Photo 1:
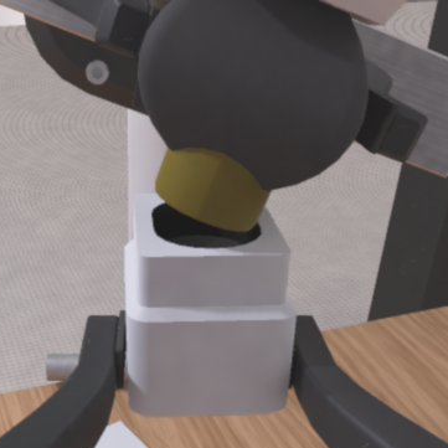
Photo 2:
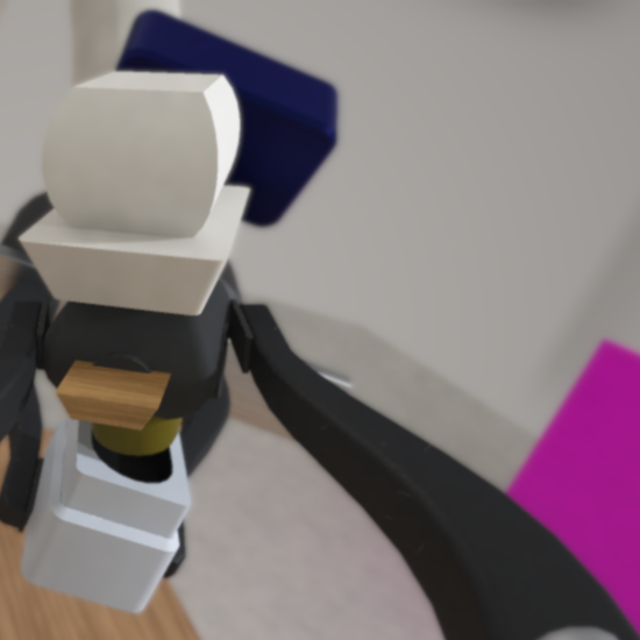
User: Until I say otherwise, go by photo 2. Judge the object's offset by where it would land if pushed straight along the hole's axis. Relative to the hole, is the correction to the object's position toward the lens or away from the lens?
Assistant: Toward the lens
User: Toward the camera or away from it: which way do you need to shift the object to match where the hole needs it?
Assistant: Toward
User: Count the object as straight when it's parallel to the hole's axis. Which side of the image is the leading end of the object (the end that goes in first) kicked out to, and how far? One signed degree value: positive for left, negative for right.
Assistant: -19°
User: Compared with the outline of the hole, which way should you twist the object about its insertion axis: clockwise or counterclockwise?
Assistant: Twist it counterclockwise.
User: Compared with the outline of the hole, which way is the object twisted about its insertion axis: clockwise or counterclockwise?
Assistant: It's twisted clockwise.
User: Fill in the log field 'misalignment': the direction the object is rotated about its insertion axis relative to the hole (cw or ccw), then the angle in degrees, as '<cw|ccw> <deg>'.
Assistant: cw 15
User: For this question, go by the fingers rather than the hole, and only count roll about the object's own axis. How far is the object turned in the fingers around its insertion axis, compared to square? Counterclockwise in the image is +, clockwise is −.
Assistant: -15°
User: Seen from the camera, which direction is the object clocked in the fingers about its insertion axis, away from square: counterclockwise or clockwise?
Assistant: clockwise
